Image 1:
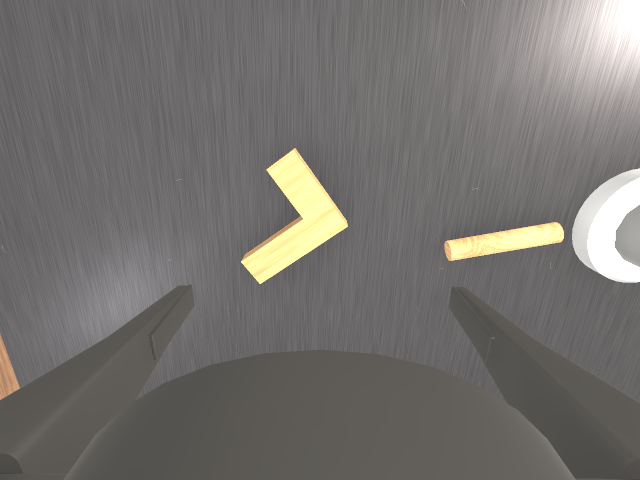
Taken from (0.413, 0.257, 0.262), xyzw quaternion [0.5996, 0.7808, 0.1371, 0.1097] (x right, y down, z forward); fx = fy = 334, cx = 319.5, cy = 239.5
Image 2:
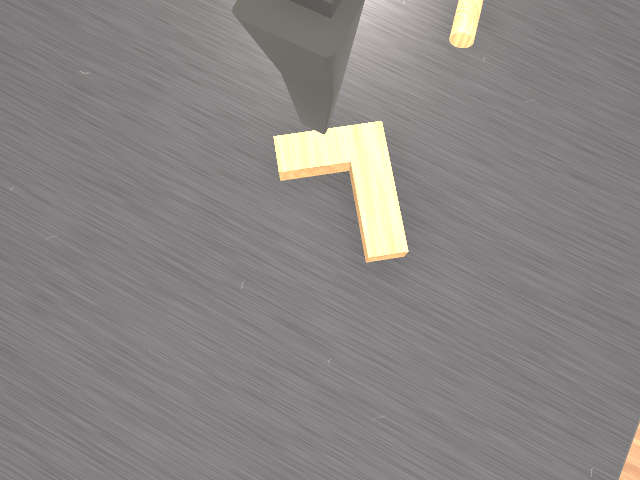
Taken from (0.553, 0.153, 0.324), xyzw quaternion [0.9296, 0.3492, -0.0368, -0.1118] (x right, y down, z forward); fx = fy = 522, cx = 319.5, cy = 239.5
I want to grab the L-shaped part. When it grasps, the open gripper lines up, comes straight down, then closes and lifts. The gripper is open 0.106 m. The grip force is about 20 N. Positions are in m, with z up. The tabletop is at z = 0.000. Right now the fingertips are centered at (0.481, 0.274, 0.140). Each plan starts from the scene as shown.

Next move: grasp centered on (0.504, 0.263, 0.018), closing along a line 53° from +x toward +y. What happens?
The fingers miss it, and close on air.

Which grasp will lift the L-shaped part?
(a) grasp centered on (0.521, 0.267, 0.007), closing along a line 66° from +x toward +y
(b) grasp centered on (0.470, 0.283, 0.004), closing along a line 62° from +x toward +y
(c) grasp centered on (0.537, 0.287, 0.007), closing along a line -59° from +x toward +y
(a)

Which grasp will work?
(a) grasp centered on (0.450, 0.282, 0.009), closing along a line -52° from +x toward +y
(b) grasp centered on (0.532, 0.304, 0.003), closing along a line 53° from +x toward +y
(a)

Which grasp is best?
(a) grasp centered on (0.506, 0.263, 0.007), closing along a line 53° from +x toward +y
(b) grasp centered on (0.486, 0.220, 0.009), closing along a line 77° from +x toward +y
(a)

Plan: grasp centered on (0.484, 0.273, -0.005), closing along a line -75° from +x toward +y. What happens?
A finger hits the table on the way in.
